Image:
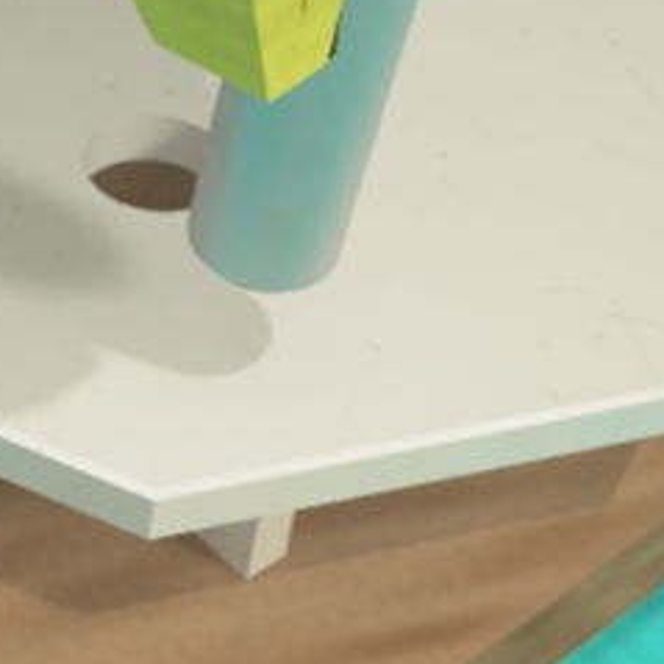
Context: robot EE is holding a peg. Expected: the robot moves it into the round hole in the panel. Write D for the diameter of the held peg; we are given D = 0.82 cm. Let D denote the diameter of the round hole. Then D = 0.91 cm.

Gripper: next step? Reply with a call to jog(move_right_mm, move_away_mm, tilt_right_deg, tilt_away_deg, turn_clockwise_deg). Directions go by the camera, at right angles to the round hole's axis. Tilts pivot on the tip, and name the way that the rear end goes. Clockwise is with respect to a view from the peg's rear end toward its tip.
jog(-6.5, 14.1, -4, 0, 0)
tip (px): (258, 254)
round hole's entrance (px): (157, 162)
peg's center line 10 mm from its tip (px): (298, 108)
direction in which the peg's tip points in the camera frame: [-0.13, 0.68, 0.72]
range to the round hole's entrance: 13.5 cm
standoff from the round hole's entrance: 6.2 mm
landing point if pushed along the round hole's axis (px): (243, 338)
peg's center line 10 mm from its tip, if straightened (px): (285, 105)
